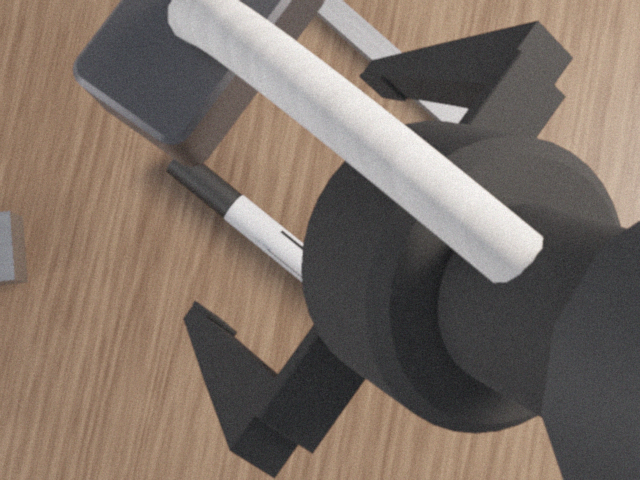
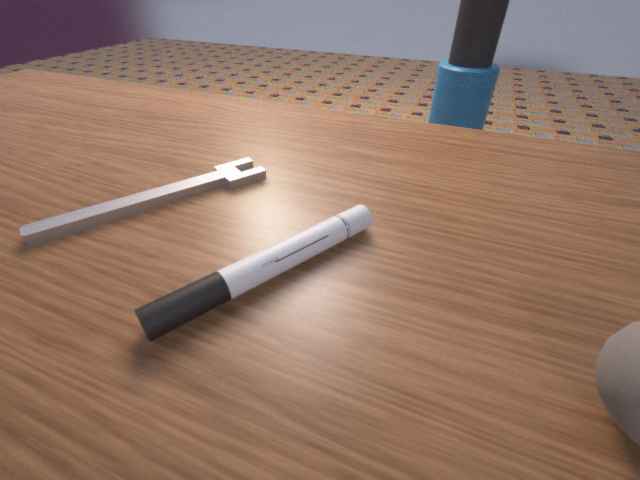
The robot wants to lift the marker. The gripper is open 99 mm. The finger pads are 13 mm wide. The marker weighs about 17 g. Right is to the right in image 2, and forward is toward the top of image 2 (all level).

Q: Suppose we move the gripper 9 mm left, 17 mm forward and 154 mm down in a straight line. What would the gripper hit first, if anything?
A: Nothing
